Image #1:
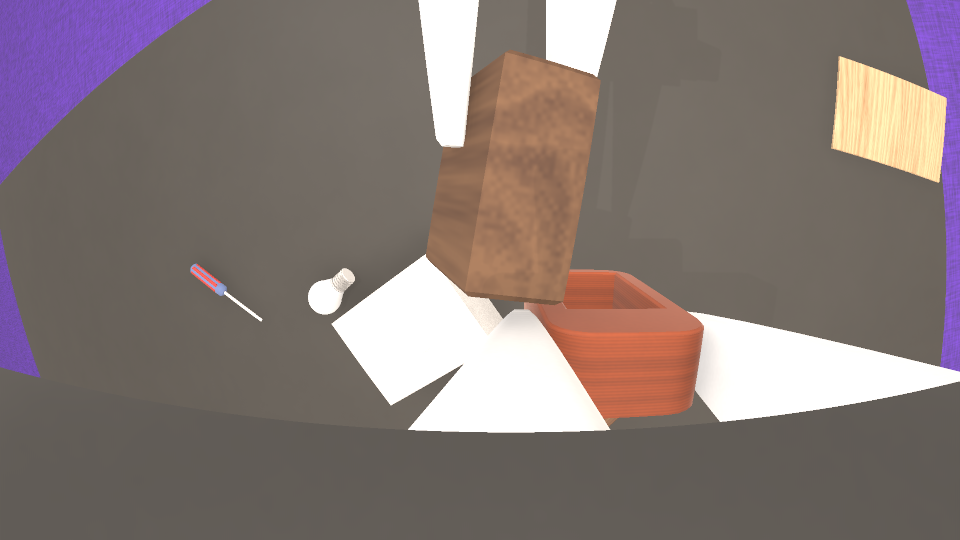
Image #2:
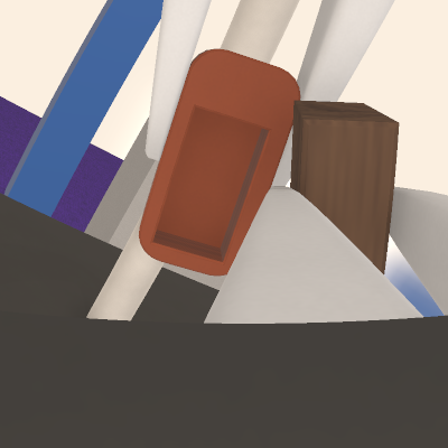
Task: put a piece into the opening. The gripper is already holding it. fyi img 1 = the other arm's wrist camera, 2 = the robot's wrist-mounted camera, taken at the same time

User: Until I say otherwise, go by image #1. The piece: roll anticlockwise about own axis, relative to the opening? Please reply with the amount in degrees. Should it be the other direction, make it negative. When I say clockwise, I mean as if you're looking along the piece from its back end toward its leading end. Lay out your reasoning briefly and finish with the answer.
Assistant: Across its leading end, its midline runs from (445, 276) to (519, 284)
Matched to the opening, that would run from (445, 274) to (521, 287)
So it's rolled about 17° anticlockwise
Answer: 17
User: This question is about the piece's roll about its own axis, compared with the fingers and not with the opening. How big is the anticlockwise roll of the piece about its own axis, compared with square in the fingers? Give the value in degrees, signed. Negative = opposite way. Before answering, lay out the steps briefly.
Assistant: Across its leading end, its midline runs from (445, 276) to (519, 284)
Square in the fingers, that would run from (445, 276) to (519, 284)
So it's rolled about 0°
Answer: 0
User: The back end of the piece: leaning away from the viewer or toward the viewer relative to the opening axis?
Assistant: away
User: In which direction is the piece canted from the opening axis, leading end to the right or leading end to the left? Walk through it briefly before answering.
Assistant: Leading end at (483, 280)
30 mm back along its center line: (508, 136)
If it were straight, that would be at (485, 133)
The difference has a component of 21.7 px to the right
At about 4.93 px/mm, that's 21.7 / 4.93 = 4.4 mm
Its back end leans asin(4.4 / 30) = 8° that way, so its leading end points to the left
Answer: left
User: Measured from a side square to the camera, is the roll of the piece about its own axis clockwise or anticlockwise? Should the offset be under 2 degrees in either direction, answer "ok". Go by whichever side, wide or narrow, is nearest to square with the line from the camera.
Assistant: anticlockwise
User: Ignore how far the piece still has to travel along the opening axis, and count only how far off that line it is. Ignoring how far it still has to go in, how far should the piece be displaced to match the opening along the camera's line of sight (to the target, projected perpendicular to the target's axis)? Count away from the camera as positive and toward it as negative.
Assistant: +18.0 mm
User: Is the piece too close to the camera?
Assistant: Yes.
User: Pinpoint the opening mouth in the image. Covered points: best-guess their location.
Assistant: (595, 287)
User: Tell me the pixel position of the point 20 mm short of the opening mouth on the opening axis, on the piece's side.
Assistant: (599, 204)
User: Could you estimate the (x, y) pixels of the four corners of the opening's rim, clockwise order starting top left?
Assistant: (544, 271), (614, 272), (663, 307), (568, 308)
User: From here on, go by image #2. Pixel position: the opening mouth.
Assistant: (209, 188)
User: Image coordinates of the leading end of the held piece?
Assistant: (324, 170)
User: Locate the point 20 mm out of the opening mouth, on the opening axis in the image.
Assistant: (213, 210)
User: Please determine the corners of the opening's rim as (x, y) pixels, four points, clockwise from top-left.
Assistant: (195, 107), (269, 130), (222, 263), (152, 242)
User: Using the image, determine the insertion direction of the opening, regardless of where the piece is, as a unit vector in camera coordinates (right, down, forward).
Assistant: [-0.05, -0.18, 0.98]
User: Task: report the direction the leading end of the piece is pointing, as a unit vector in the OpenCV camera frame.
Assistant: [0.11, -0.17, 0.98]
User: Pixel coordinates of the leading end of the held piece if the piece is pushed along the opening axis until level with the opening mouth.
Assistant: (320, 167)
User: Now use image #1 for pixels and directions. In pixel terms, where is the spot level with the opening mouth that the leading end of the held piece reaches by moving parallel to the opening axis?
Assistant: (483, 300)
